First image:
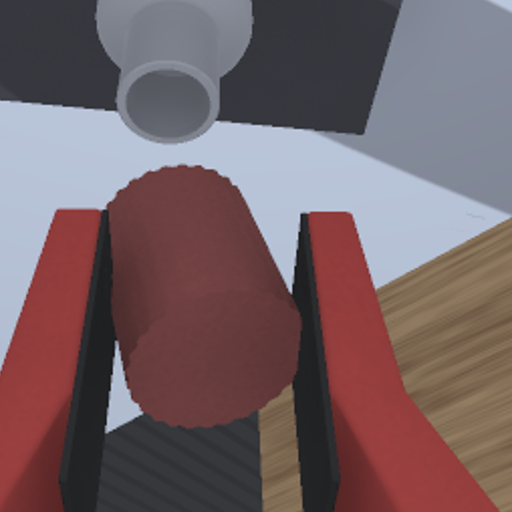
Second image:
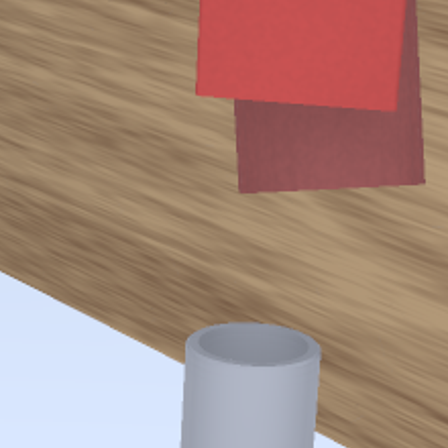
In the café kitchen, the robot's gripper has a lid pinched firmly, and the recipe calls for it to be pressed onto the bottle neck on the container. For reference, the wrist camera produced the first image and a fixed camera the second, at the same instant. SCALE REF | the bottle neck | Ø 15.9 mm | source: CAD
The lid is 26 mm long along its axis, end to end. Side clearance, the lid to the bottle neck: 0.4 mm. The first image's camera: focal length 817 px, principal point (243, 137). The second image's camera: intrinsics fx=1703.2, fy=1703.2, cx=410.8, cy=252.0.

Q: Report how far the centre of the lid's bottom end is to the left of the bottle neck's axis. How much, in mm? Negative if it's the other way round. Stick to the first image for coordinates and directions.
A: -2.1
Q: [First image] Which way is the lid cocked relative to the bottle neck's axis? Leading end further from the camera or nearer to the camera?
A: further
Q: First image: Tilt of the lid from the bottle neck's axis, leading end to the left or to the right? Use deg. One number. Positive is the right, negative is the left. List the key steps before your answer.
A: Leading end at (174, 229)
20 mm back along its center line: (207, 326)
If it were straight, that would be at (167, 345)
The difference has a component of 38.4 px to the right
At about 8.27 px/mm, that's 38.4 / 8.27 = 4.6 mm
Its tail end leans asin(4.6 / 20) = 13° that way, so its leading end points to the left
Answer: -13
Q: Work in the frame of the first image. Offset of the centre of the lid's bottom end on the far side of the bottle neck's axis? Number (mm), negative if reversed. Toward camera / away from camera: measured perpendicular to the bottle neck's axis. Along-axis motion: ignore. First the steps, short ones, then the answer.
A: The first image: leading end at (174, 229), bottle neck at (168, 104)
The second image: leading end at (332, 189), bottle neck at (253, 343)
Let g be the gap along the axis, d the offset away from the first image's camera, and s the offset to the right in the first image
s ≈ 2.1 mm
In the first image it looks 17.4 mm out along the axis: 0.59 g + 0.81 d - 0.01 s = 17.4
In the second image it looks 18.4 mm out along the axis: 0.94 g - 0.04 d + 0.33 s = 18.4
Solving: g = 19.2 mm, d = 7.6 mm
Answer: 7.6
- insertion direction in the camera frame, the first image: [-0.03, -0.62, 0.79]
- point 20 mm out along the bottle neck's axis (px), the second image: (264, 178)
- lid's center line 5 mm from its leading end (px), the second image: (330, 145)
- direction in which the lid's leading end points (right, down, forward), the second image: [0.05, 1.00, 0.04]
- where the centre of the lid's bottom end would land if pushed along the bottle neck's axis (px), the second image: (320, 343)
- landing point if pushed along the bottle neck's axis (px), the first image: (179, 145)
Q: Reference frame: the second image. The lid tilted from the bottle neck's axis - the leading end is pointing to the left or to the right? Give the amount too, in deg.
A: right, 7°
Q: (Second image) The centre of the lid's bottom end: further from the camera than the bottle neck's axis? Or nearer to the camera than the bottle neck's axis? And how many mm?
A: further, 1.5 mm
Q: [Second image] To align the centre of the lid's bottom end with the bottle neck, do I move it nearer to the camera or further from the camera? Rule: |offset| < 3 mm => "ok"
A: ok
